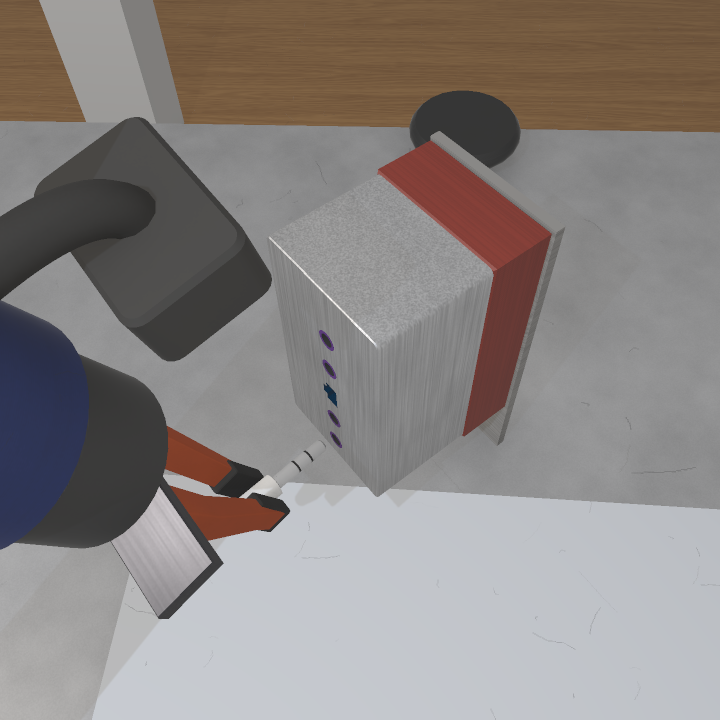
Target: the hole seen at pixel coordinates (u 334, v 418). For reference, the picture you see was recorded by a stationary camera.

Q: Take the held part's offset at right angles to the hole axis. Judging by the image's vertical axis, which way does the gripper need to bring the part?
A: Up
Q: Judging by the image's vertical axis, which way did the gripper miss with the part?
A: Down
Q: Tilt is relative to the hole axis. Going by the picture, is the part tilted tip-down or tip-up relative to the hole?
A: tip-up
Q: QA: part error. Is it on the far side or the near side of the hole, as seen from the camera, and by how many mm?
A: Far side, 15.9 mm
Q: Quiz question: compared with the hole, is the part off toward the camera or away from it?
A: Away from it
